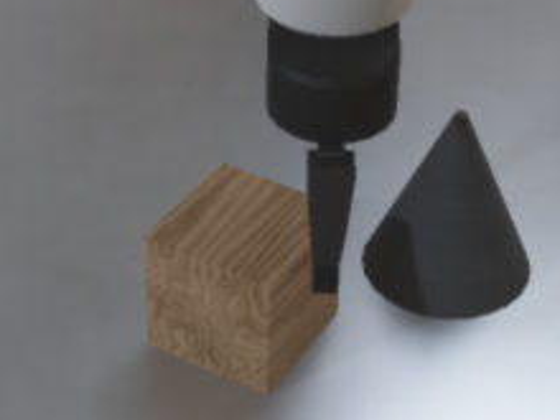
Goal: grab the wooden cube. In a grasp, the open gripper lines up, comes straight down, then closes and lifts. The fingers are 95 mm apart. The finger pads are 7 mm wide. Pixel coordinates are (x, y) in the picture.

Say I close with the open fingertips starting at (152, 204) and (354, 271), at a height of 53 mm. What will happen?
It's held firmly, and lifts cleanly.
